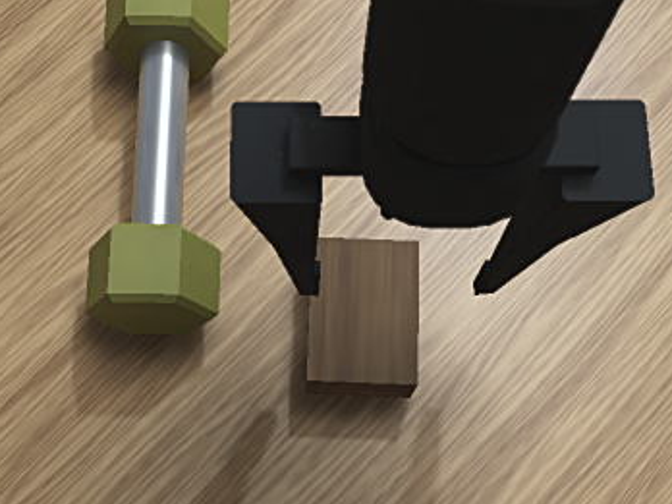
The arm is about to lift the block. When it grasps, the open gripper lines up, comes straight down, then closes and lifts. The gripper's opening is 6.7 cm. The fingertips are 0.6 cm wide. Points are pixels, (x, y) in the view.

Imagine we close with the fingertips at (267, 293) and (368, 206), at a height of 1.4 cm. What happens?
It slips out as the fingers close.
